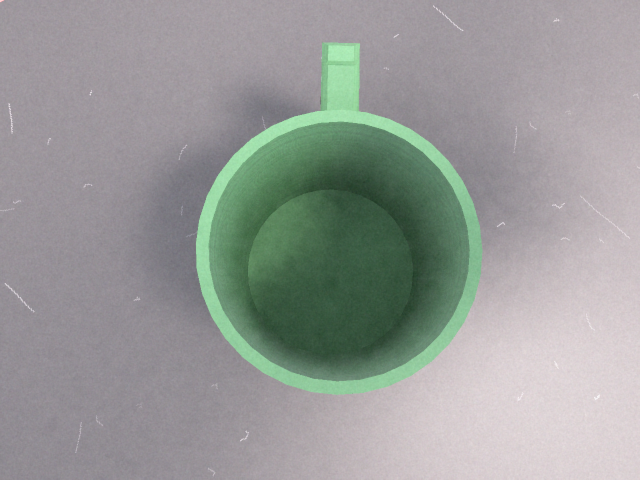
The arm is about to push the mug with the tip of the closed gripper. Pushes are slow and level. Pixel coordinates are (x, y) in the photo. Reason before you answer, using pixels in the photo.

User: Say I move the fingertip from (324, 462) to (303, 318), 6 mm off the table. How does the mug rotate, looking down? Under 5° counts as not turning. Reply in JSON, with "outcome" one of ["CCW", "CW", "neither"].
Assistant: Center of mass: (333, 247)
Looking along the push, its line passes 16 mm left of the center of mass.
Pushing on the left turns it clockwise.
Answer: {"outcome": "CW"}
